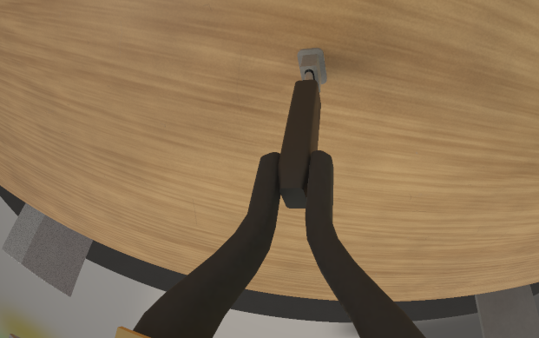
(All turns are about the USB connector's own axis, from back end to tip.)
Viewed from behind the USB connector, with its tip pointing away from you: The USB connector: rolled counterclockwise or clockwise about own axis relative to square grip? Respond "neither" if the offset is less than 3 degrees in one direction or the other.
neither
